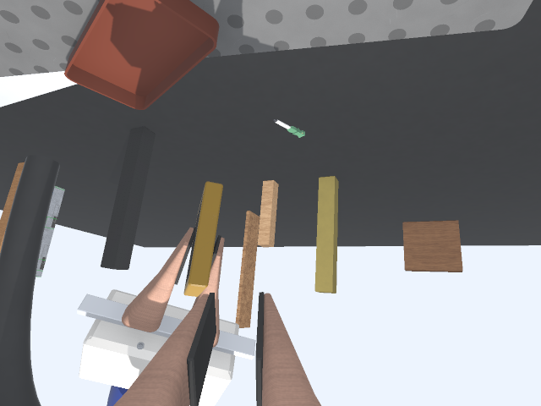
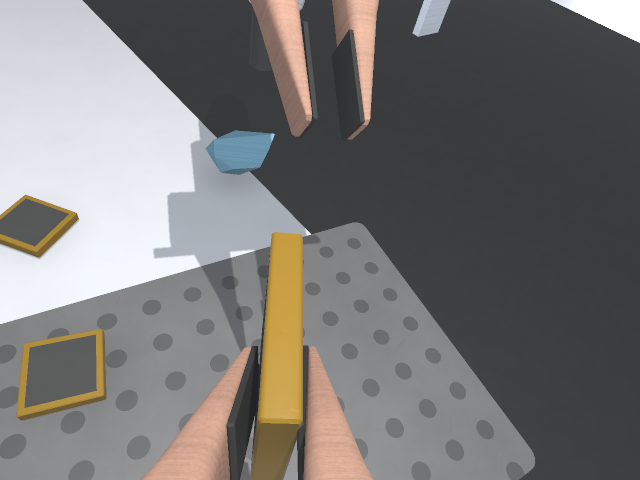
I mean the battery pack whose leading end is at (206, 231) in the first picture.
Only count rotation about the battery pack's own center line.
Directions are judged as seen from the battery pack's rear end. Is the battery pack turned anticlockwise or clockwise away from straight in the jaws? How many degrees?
Clockwise, 9°
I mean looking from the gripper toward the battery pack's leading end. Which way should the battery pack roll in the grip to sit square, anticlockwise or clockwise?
Anticlockwise
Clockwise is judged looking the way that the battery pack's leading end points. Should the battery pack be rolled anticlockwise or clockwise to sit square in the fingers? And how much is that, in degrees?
Anticlockwise, 9°
